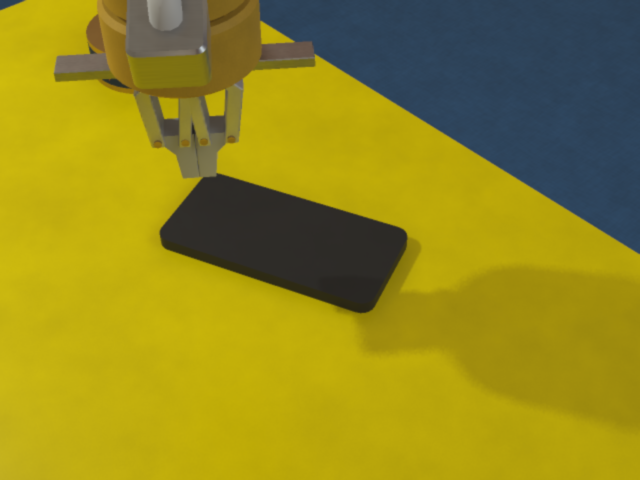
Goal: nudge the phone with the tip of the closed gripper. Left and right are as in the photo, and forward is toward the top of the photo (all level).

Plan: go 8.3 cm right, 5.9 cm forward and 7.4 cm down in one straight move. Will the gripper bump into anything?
No.
